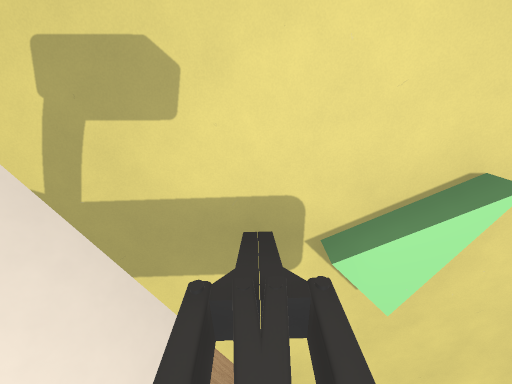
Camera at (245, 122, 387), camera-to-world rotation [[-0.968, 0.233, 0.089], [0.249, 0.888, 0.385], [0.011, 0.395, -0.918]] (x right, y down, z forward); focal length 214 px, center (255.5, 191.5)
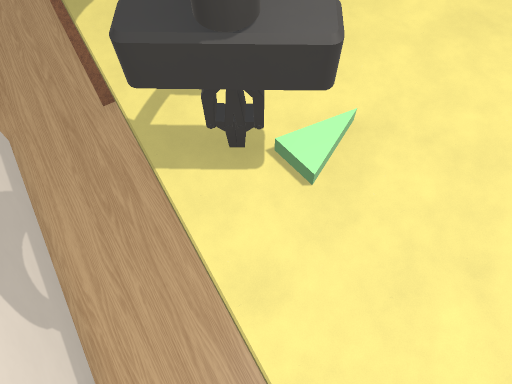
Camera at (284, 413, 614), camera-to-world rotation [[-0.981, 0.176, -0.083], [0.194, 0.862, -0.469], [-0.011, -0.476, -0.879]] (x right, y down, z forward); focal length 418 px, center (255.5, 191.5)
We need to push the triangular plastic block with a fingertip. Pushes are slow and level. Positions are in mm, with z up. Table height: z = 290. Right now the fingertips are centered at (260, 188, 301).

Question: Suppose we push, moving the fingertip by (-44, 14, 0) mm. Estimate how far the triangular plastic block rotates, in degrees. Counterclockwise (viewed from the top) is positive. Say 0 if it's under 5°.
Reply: 0

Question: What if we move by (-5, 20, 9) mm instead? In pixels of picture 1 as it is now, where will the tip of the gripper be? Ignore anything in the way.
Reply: (279, 290)

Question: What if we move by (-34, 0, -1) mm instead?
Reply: (327, 233)
